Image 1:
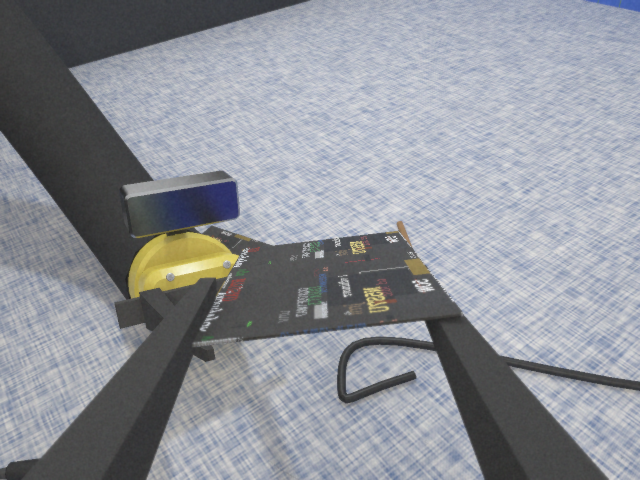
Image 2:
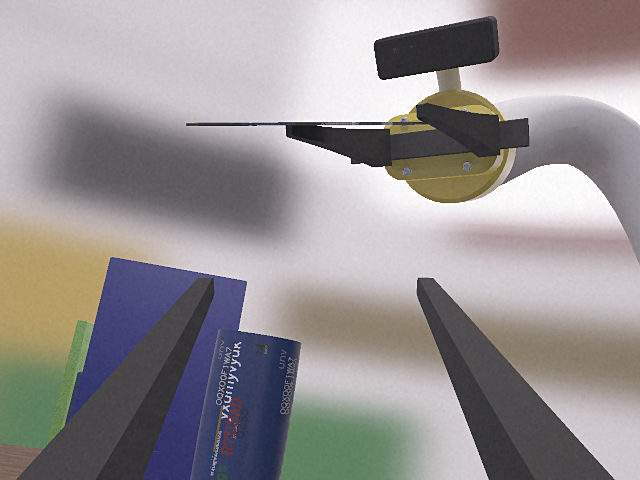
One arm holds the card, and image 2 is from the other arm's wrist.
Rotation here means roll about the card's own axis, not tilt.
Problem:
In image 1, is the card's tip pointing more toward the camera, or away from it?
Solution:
Away

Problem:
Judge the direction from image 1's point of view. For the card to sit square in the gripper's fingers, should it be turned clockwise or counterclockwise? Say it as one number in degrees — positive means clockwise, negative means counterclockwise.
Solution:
7

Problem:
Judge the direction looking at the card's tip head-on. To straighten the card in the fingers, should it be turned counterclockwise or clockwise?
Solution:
Counterclockwise
